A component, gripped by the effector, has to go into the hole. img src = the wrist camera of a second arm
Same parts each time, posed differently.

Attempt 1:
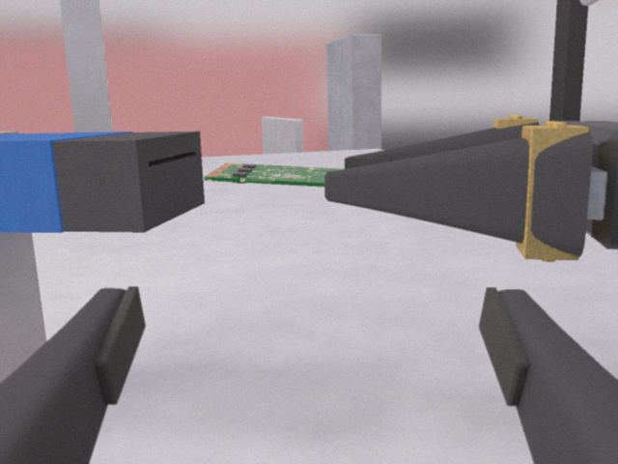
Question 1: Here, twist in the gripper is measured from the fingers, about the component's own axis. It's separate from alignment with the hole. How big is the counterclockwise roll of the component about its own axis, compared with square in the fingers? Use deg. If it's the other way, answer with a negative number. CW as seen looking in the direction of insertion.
0
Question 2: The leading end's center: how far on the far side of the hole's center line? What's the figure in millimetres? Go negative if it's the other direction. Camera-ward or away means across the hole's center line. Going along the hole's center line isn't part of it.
-5.7
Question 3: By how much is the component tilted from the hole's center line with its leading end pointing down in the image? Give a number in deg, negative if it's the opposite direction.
-3
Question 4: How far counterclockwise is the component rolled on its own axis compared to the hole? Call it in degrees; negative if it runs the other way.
0
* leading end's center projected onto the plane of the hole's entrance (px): (169, 171)
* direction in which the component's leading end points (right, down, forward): [-1.00, -0.05, 0.01]

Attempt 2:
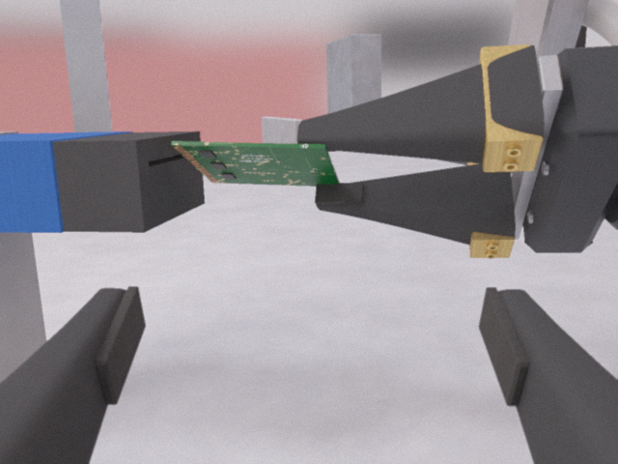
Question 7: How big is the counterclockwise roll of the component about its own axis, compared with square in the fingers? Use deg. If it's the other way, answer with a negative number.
16
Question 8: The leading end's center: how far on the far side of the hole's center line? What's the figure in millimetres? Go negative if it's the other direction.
1.5
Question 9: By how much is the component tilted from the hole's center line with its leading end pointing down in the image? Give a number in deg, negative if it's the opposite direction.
-2
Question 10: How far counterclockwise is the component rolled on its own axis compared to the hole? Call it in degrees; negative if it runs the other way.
-25
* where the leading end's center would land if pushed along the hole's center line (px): (176, 164)
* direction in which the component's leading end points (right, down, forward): [-0.98, -0.05, 0.17]

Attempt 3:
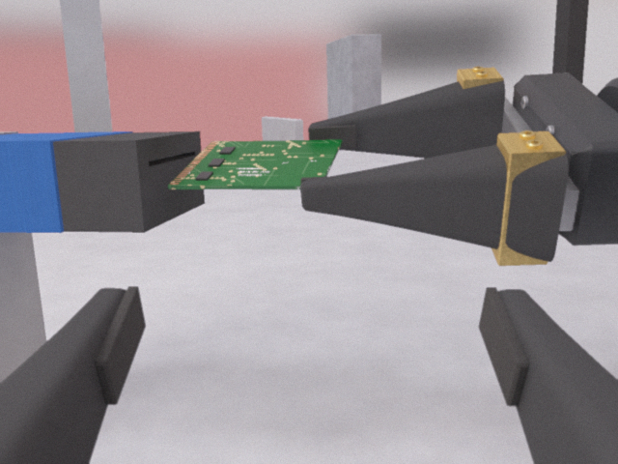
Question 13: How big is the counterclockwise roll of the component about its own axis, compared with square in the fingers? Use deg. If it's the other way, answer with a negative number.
-2
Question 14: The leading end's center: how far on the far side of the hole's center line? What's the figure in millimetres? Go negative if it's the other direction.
-1.3
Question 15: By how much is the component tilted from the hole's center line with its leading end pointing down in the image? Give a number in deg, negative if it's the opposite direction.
0
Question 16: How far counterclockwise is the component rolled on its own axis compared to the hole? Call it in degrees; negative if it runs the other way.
16
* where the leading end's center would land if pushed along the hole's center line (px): (173, 163)
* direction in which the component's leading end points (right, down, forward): [-0.97, -0.02, 0.22]

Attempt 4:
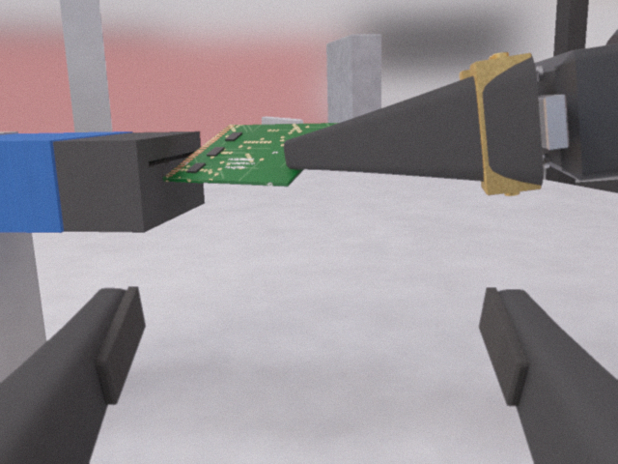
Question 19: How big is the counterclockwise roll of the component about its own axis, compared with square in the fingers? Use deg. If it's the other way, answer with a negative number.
23
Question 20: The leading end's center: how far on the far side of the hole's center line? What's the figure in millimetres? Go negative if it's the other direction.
5.8
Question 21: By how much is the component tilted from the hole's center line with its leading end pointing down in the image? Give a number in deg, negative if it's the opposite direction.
-1
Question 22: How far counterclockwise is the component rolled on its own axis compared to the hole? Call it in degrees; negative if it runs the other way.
23
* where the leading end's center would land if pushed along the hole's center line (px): (179, 151)
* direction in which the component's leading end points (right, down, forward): [-0.86, -0.08, 0.51]

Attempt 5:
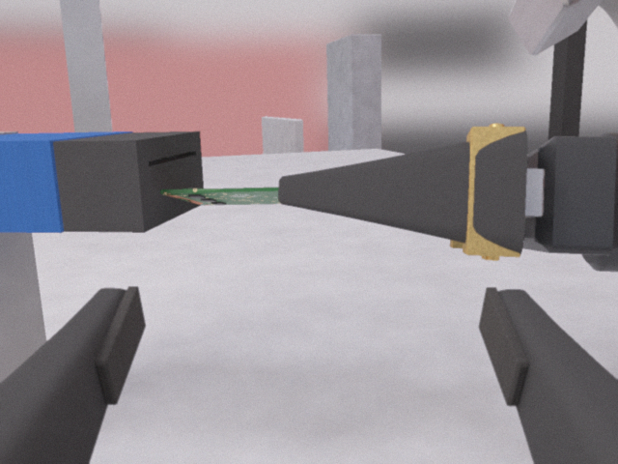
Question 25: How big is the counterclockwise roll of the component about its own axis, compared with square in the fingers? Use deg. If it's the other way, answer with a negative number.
-3
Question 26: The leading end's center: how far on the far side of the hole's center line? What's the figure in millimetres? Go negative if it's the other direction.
3.8
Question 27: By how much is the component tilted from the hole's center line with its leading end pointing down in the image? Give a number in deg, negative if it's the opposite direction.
1
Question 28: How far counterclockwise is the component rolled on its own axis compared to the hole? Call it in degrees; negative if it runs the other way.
-15
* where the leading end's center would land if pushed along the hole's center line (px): (179, 198)
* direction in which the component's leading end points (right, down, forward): [-0.99, 0.01, 0.16]

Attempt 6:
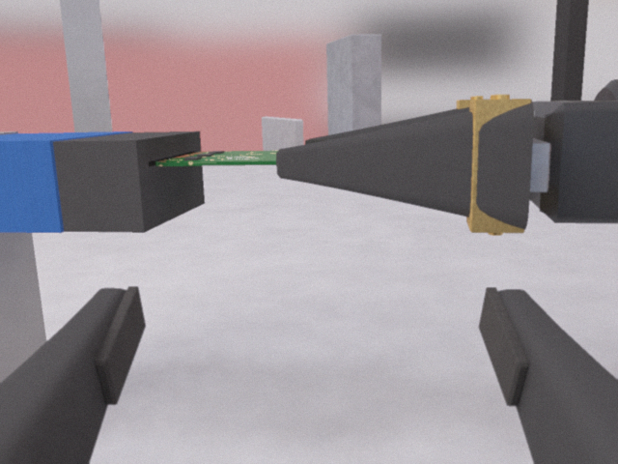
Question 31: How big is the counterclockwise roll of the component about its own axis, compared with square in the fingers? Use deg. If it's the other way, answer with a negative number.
0
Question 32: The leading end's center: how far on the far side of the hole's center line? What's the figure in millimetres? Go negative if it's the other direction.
0.0
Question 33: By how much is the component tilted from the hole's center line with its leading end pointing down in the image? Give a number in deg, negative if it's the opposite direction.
0
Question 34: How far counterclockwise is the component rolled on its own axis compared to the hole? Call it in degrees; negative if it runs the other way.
0
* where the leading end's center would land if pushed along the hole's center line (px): (174, 158)
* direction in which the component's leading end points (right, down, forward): [-0.98, -0.01, 0.18]

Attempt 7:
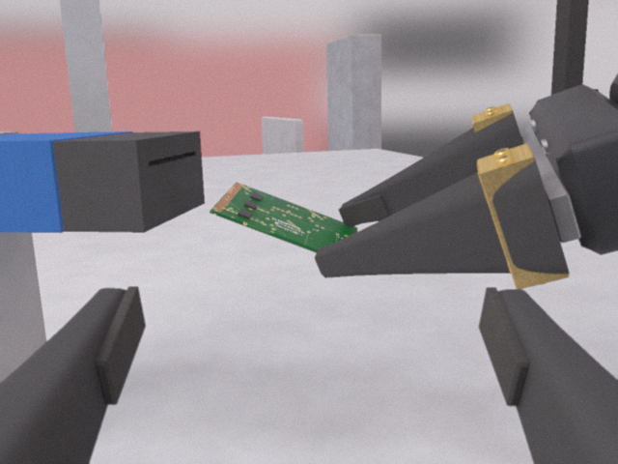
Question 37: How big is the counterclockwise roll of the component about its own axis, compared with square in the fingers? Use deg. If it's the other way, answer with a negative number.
-7
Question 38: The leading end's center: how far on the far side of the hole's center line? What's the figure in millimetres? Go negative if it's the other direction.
1.1
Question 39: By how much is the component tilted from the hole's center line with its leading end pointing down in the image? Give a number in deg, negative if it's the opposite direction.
-21
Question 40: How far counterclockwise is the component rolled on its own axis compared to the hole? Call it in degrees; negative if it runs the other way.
4
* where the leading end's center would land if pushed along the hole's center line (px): (176, 195)
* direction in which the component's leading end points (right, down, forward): [-0.94, -0.35, -0.03]

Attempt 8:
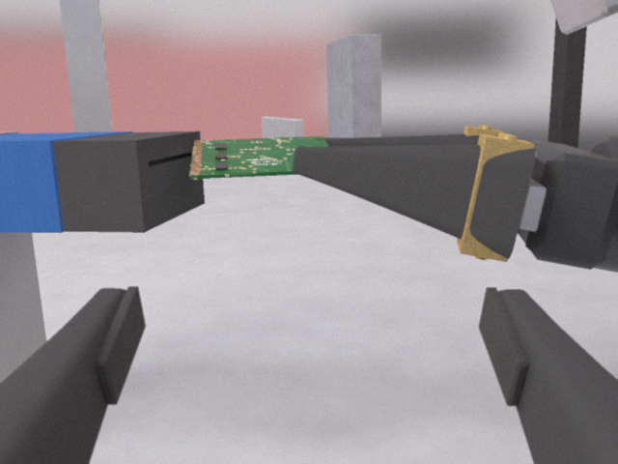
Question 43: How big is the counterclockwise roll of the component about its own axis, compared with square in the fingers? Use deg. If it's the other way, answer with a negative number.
13
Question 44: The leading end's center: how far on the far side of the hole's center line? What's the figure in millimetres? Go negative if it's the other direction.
0.0
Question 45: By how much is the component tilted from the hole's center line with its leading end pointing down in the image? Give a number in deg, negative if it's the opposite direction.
2
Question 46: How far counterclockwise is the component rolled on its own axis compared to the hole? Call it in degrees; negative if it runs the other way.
13
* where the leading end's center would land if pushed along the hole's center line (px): (174, 158)
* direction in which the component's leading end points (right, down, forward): [-0.99, 0.06, -0.14]
